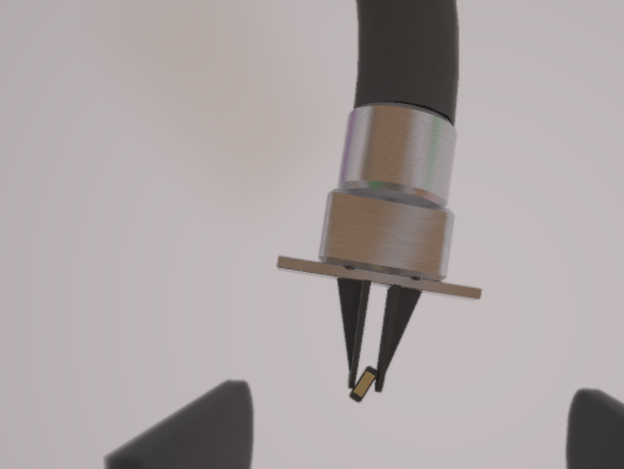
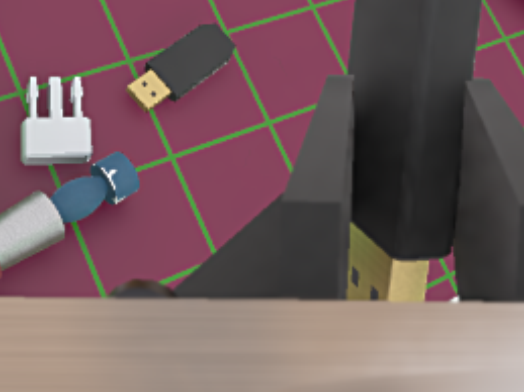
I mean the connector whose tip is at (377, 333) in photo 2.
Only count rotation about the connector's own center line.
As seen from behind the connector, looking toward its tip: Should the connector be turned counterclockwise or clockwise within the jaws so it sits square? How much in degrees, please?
24° clockwise
